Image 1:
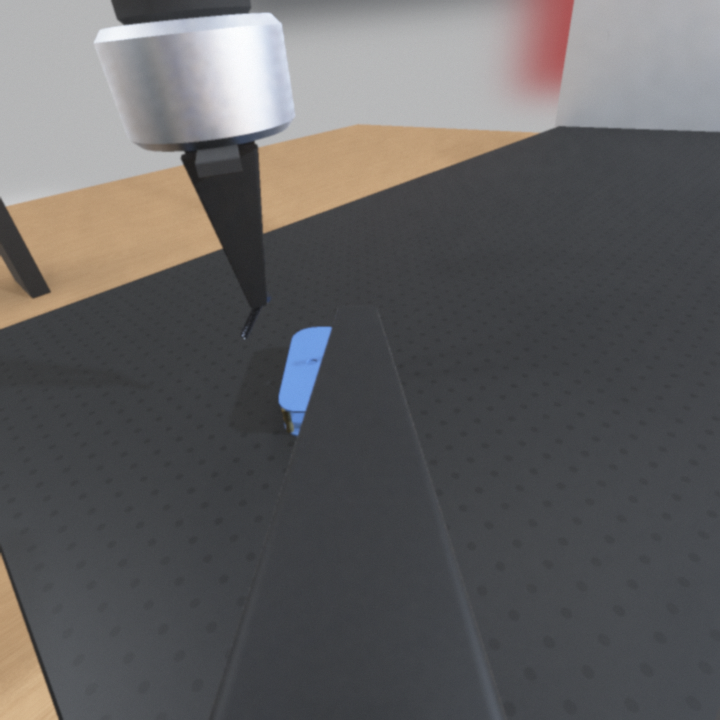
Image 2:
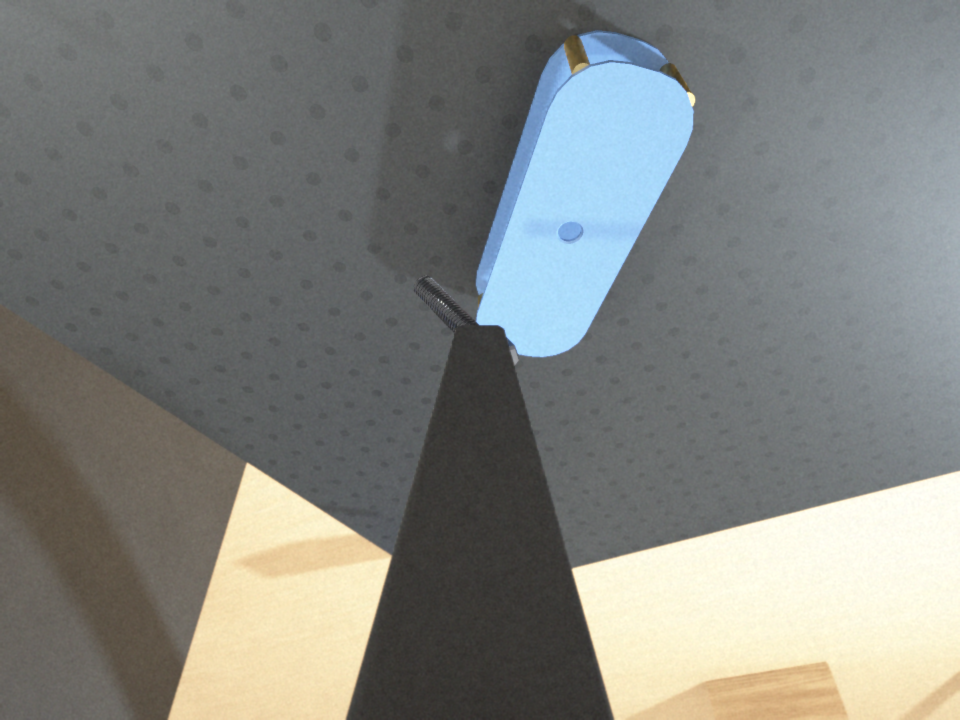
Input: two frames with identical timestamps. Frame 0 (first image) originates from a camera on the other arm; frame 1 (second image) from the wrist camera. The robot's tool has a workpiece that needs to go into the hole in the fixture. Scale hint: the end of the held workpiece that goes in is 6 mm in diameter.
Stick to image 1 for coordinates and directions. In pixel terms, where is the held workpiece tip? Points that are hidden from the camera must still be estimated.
(243, 336)
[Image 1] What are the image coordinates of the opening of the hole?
(311, 361)
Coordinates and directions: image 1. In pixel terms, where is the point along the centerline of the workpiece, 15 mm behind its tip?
(252, 318)
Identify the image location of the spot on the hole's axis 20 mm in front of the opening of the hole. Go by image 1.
(307, 338)
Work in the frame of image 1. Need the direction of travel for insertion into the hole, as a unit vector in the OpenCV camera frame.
[0.08, 0.81, 0.58]
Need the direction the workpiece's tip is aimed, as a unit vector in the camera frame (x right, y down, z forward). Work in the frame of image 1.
[-0.48, 0.79, 0.39]
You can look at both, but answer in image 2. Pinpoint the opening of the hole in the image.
(569, 232)
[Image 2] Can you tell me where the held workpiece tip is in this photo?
(422, 284)
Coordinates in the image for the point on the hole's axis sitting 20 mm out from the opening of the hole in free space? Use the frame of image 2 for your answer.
(578, 274)
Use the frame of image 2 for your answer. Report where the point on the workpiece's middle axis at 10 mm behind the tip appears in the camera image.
(443, 305)
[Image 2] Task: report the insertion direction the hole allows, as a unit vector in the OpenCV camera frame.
[-0.01, -0.72, 0.69]
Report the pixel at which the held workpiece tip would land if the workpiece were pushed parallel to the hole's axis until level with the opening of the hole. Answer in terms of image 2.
(428, 221)
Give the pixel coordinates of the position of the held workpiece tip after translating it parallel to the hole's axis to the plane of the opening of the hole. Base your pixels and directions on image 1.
(253, 371)
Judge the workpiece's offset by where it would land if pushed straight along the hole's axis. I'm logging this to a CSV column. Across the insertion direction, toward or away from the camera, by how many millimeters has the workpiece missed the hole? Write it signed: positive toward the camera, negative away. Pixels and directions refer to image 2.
7.2
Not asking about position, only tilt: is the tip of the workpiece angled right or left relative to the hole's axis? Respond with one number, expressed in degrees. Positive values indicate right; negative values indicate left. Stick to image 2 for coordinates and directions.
-34.3
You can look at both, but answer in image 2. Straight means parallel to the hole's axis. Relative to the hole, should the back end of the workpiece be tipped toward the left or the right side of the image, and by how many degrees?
Toward the left side, 34.3 degrees
